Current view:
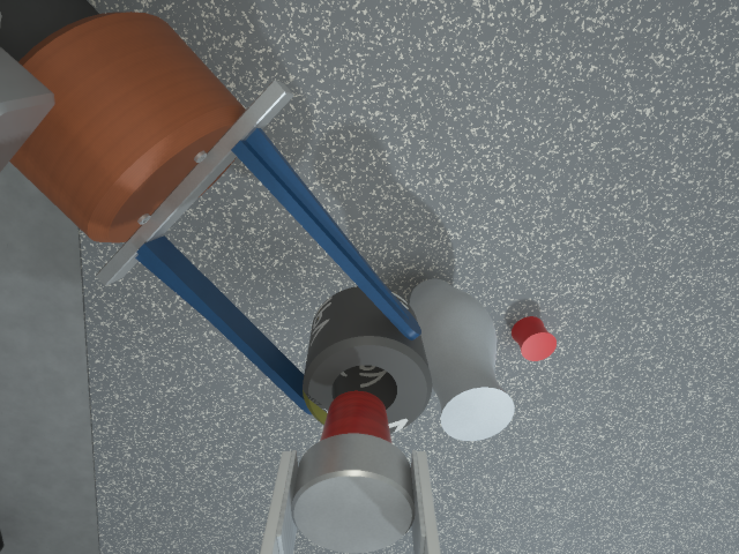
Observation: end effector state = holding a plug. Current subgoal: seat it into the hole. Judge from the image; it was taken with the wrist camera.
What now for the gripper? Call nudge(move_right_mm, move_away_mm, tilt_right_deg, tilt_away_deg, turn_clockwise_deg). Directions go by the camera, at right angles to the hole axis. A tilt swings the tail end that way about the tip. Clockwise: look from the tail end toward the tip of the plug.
nudge(3.0, 0.0, 2, 0, 0)
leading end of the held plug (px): (357, 413)
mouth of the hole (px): (364, 391)
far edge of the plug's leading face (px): (357, 434)
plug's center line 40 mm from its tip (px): (353, 511)
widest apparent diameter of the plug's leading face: 58 px
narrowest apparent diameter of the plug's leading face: 44 px
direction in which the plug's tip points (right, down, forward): [0.01, -0.44, 0.90]
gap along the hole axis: 12 mm
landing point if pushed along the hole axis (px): (357, 391)
